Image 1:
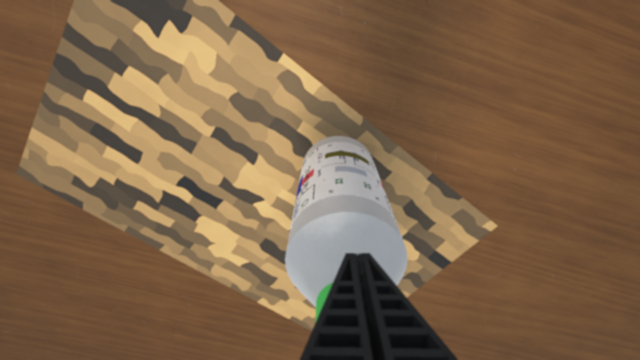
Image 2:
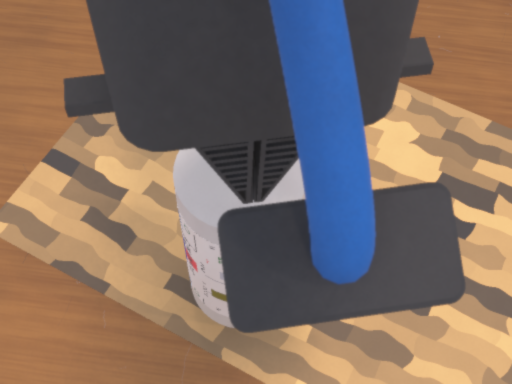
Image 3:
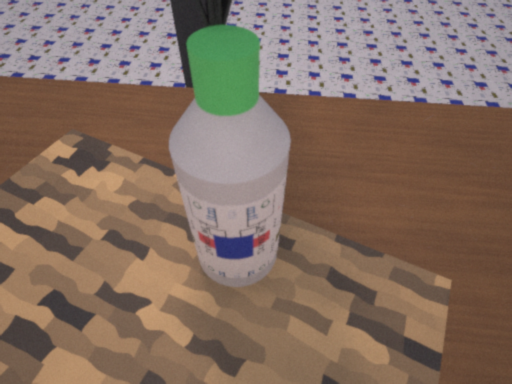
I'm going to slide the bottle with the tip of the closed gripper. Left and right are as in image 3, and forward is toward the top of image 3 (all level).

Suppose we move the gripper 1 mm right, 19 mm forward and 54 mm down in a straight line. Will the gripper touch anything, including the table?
No.
